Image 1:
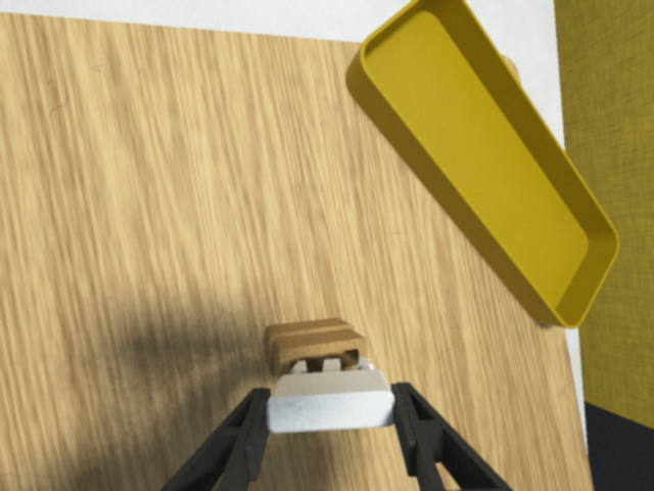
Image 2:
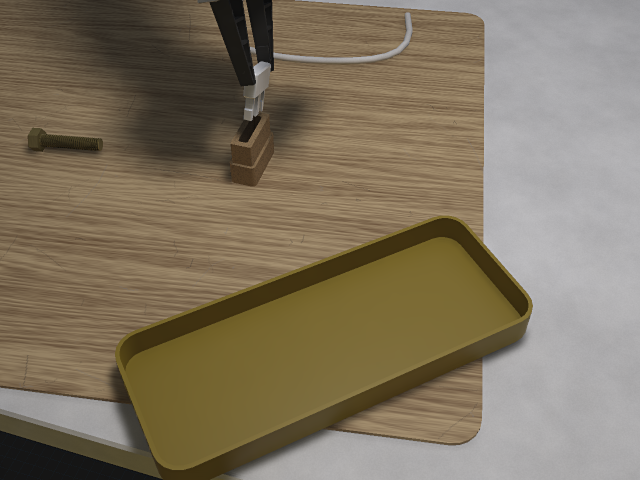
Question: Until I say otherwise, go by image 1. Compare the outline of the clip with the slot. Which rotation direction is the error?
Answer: Counterclockwise

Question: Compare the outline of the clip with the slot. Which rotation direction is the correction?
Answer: Clockwise

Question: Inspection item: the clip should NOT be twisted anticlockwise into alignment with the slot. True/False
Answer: True

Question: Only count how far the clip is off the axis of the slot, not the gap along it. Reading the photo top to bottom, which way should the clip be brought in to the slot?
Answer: Toward the bottom

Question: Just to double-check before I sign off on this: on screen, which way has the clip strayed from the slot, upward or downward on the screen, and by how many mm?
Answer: Upward, 3 mm

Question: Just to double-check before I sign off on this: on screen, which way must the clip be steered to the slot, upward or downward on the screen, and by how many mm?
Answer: Downward, 3 mm

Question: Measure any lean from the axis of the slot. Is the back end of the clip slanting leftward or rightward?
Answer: It slants leftward.

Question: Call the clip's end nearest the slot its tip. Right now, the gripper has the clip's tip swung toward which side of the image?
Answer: Right

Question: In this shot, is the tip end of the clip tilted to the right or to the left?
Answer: It's tilted to the right.

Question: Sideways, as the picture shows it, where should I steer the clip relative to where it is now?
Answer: Further right
